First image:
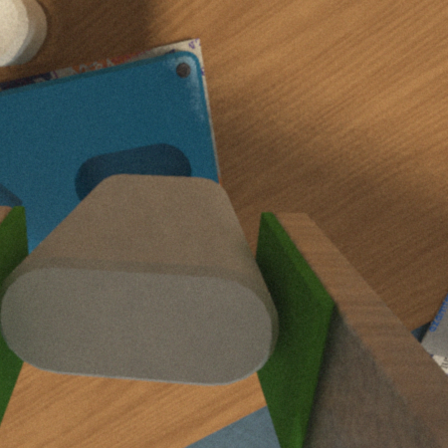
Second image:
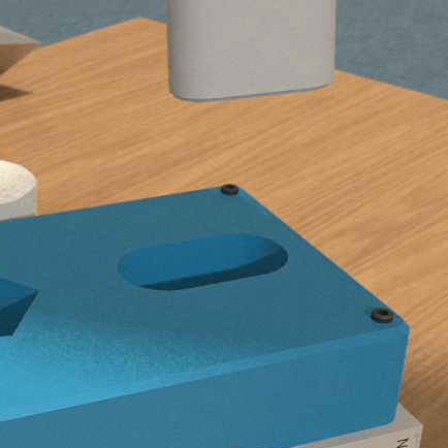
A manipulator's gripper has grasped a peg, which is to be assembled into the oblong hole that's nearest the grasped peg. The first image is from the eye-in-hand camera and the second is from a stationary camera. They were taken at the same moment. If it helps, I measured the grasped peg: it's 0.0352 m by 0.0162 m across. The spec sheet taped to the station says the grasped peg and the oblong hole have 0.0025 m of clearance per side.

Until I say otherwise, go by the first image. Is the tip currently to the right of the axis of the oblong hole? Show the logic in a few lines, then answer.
Tip at (160, 206), oblong hole at (132, 180)
Gap along the axis ≈ 38.7 mm
Pushed straight in, it lands at (159, 169)
Its miss has a component of 27.0 px right
Scale that way ≈ 2.97 px/mm
Offset = 27.0 / 2.97 = 9.1 mm
So: yes
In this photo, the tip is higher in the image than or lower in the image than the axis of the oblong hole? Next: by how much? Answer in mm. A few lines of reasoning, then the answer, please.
Tip at (160, 206), oblong hole at (132, 180)
Gap along the axis ≈ 38.7 mm
Pushed straight in, it lands at (159, 169)
Its miss has a component of 11.1 px toward the top of the picture
Scale that way ≈ 2.88 px/mm
Offset = 11.1 / 2.88 = 3.9 mm
So: higher, 3.9 mm
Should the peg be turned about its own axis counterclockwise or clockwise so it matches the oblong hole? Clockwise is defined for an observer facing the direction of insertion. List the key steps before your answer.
Across its tip, its midline runs from (96, 203) to (225, 209)
Matched to the oblong hole, that would run from (98, 217) to (224, 195)
So it's rolled about 13° clockwise
So: counterclockwise
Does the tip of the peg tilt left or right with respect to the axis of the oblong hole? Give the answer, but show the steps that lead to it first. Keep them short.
Tip at (160, 206)
50 mm back along its center line: (142, 285)
If it were straight, that would be at (161, 314)
The difference has a component of 19.8 px left
At about 6.7 px/mm, that's 19.8 / 6.7 = 3.0 mm
Its tail end leans asin(3.0 / 50) = 3° that way, so its tip points right
So: right
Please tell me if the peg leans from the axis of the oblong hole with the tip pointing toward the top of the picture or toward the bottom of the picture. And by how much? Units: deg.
down, 5°
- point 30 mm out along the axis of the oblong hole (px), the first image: (126, 209)
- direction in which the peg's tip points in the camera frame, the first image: [0.09, -0.26, 0.96]
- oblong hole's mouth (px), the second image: (203, 260)
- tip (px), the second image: (251, 88)
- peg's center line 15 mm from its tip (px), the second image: (250, 17)
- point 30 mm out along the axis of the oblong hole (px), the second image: (211, 135)
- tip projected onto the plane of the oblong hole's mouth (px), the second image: (237, 250)
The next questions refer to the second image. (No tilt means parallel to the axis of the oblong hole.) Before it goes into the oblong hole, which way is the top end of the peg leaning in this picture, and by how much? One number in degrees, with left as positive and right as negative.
5°
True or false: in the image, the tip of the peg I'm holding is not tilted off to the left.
True
